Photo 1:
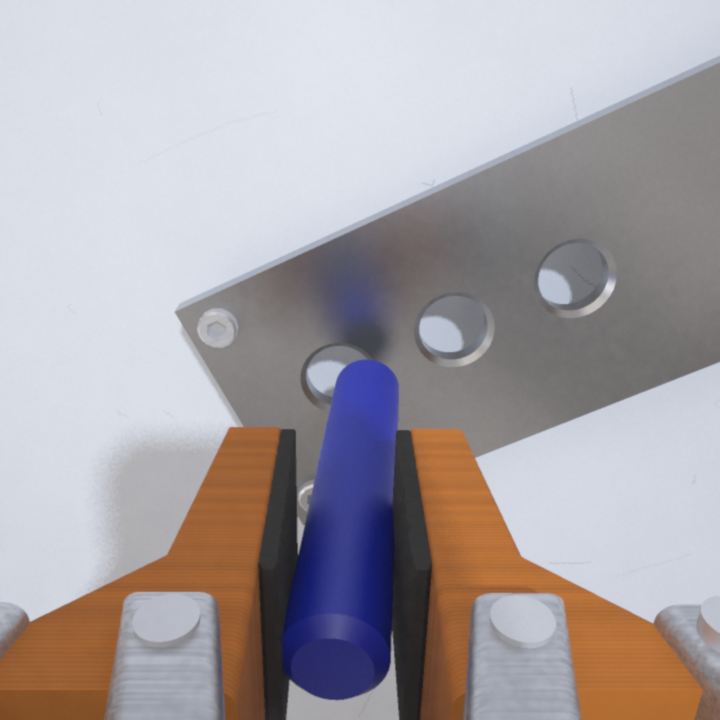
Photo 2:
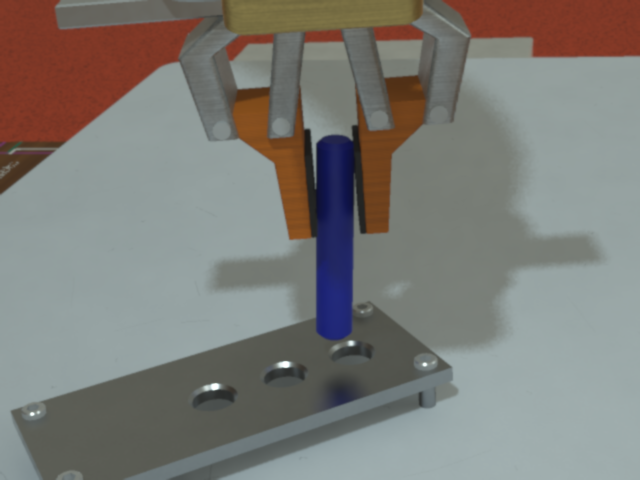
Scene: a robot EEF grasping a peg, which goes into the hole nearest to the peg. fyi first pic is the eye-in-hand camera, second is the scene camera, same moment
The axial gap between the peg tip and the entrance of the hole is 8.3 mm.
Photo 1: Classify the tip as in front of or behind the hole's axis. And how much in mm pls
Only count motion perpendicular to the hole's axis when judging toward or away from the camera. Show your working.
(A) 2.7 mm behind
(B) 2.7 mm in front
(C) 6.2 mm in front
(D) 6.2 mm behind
Photo 1: tip at (367, 384), hole at (339, 379)
Photo 2: tip at (333, 334), hole at (351, 352)
Let g be the gap along the axis, d the offset away from photo 1's camera, and s the offset to the right in photo 1
s ≈ 4.8 mm
In photo 1 it looks 0.9 mm out along the axis: 0.43 g + 0.9 d - 0.04 s = 0.9
In photo 2 it looks 5.7 mm out along the axis: 0.87 g + 0.5 d - 0.02 s = 5.7
Solving: g = 8.2 mm, d = -2.7 mm
Answer: B
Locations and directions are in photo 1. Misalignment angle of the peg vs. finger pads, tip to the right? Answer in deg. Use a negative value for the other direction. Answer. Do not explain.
5
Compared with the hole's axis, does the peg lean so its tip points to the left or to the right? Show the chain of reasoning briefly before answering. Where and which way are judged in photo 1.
Tip at (367, 384)
50 mm back along its center line: (341, 597)
If it were straight, that would be at (380, 599)
The difference has a component of 38.9 px to the left
At about 9.79 px/mm, that's 38.9 / 9.79 = 4.0 mm
Its tail end leans asin(4.0 / 50) = 5° that way, so its tip points to the right
Answer: Right
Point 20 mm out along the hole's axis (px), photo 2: (347, 292)
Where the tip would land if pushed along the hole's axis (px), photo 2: (336, 358)
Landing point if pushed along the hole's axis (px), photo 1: (366, 364)
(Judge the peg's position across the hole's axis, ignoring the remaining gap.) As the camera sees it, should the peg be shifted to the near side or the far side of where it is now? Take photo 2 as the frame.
the far side
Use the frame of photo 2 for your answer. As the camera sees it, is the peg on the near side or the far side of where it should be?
the near side
